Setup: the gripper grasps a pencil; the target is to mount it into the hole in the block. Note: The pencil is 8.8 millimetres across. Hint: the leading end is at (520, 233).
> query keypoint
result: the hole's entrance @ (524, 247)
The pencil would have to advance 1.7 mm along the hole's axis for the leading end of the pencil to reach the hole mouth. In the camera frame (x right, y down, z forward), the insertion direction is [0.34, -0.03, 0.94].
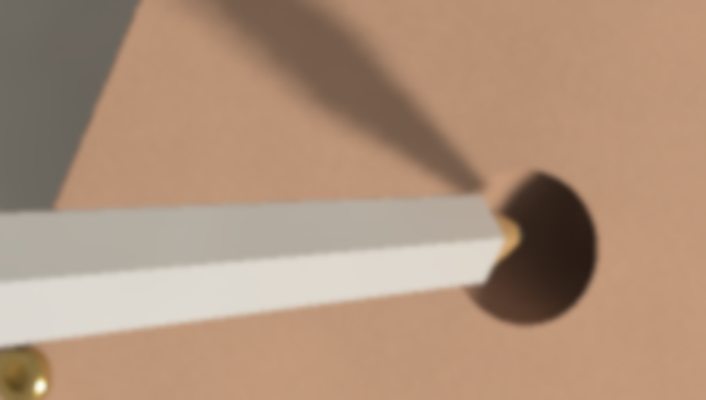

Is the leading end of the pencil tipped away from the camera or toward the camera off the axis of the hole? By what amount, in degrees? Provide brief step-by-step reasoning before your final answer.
If it were straight, the pencil would be seen about 22° from end-on
It's seen about 24° from end-on
Its back end leans 24 - 22 = 2° away from the camera, so its leading end points toward the camera
Answer: 2 deg toward

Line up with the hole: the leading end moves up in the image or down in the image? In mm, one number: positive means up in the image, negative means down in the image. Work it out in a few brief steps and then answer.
Leading end at (520, 233), hole at (524, 247)
Gap along the axis ≈ 1.7 mm
Pushed straight in, it lands at (527, 232)
Its miss has a component of 14.2 px up in the image
Scale that way ≈ 10.52 px/mm
Offset = 14.2 / 10.52 = 1.3 mm
Answer: -1.3
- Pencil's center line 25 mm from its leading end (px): (400, 243)
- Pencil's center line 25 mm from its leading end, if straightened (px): (410, 244)
